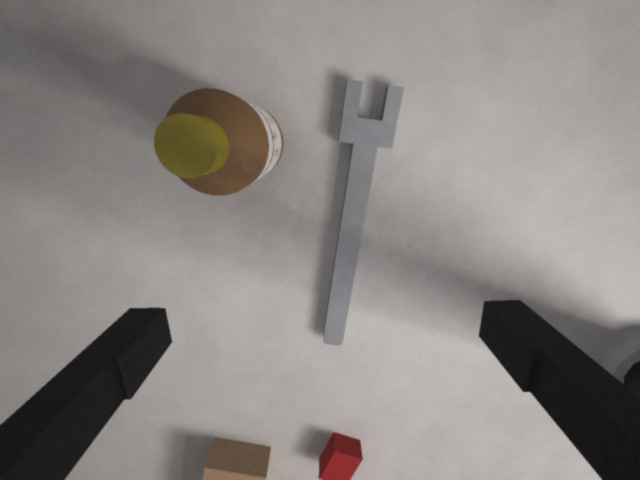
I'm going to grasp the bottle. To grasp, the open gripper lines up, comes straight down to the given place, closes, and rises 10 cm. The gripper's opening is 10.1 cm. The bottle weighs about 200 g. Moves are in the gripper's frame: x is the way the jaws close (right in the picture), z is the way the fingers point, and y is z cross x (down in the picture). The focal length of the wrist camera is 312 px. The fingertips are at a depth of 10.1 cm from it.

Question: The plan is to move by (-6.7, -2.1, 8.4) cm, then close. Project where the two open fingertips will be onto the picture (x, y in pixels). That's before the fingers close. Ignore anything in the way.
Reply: (113, 209) and (292, 204)

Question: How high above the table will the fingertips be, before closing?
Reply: 10.6 cm

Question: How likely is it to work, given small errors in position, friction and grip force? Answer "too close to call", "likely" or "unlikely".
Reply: unlikely
